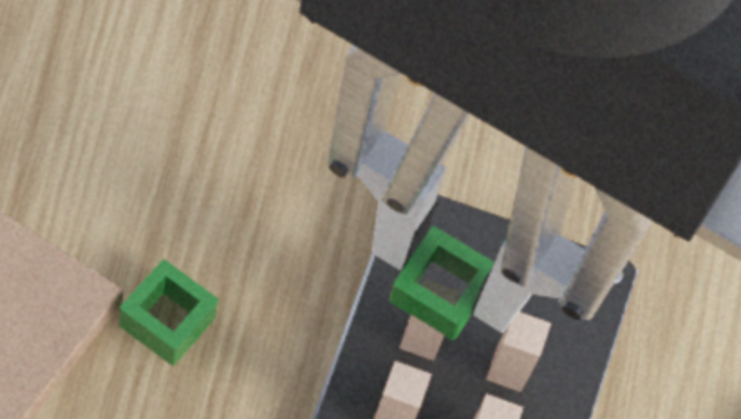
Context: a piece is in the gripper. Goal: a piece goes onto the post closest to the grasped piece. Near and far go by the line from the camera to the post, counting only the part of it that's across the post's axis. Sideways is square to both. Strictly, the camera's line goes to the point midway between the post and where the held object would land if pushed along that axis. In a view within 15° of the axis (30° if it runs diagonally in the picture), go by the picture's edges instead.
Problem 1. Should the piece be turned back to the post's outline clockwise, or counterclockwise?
counterclockwise
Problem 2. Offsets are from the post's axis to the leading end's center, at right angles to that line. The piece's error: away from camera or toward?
Away from the camera.
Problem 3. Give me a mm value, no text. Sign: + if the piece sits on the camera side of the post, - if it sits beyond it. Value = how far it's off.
-2.1
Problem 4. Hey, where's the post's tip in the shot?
[436, 301]
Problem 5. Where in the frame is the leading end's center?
[440, 291]
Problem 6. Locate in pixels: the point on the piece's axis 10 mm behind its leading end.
[445, 276]
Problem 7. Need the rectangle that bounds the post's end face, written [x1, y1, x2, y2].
[413, 278, 459, 323]
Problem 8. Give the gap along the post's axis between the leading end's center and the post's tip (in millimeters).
1.4
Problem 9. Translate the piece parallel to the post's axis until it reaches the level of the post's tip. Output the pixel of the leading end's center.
[439, 293]
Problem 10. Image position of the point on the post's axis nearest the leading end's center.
[437, 299]
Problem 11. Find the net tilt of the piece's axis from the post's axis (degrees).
0
